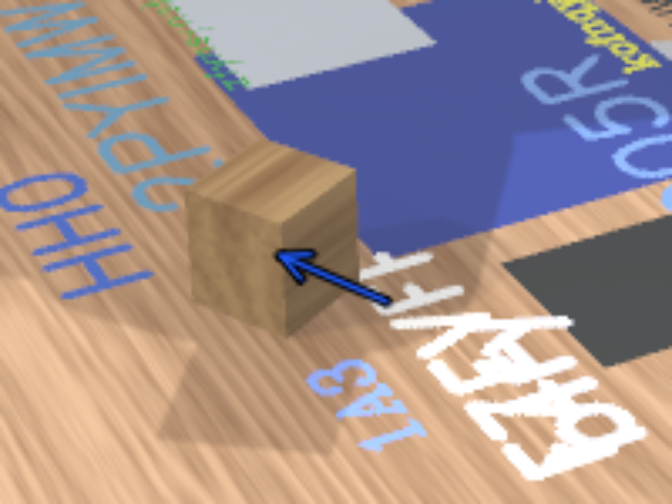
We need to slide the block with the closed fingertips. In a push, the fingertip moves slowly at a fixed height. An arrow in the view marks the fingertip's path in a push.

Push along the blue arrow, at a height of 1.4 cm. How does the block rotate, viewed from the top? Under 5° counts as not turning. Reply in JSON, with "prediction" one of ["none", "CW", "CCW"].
{"prediction": "CW"}
